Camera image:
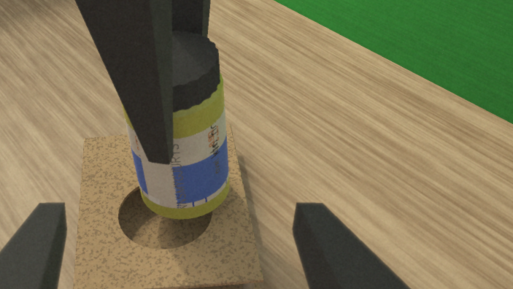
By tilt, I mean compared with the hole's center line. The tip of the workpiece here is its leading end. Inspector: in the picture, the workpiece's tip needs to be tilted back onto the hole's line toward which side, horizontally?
Left

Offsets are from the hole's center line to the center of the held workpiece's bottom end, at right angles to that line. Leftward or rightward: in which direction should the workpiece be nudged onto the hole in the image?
Leftward

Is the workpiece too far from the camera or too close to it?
Too far from the camera, by 11 mm.
